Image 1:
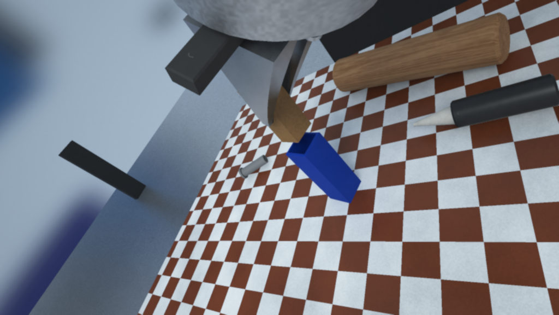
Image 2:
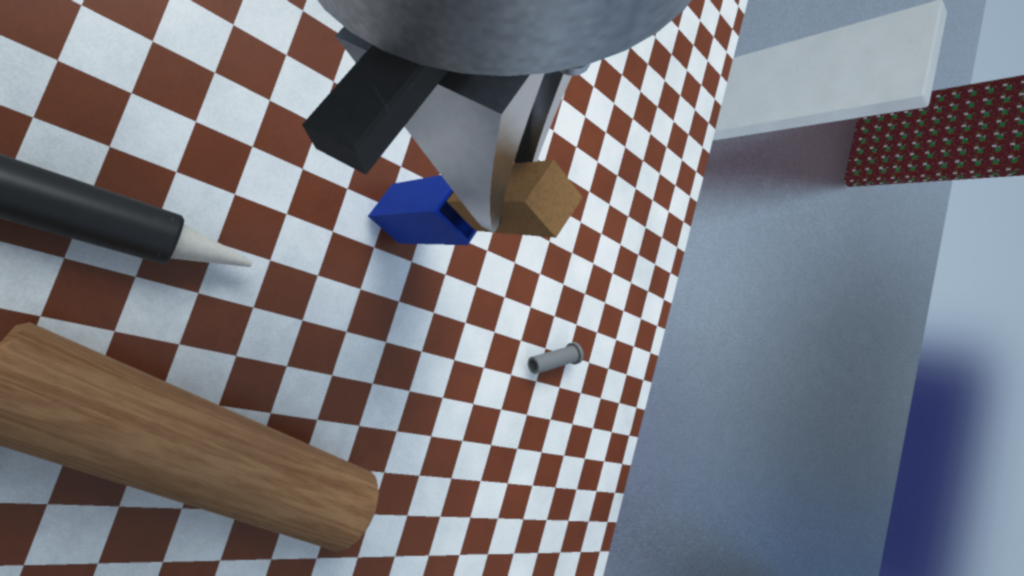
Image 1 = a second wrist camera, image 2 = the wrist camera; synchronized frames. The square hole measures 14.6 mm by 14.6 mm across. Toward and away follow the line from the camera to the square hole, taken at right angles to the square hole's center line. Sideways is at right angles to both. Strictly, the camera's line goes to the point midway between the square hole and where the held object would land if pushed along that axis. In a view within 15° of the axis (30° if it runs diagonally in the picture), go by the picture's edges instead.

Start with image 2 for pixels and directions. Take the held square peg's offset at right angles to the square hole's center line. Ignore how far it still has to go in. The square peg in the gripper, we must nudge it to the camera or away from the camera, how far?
Away from the camera, 2.8 mm.

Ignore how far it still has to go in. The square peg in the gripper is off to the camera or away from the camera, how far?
To the camera, 2.8 mm.

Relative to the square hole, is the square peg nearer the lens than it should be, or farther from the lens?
Nearer

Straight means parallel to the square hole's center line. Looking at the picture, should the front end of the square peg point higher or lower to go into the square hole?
lower

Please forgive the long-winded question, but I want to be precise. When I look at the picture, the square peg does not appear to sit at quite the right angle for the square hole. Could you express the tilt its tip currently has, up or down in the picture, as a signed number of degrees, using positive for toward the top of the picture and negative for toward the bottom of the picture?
+2.9°

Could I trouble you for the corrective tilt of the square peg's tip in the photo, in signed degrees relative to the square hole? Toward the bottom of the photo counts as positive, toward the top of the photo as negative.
+2.9°

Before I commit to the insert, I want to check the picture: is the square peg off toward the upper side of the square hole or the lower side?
It's off toward the upper side in the picture.

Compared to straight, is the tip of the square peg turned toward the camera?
No
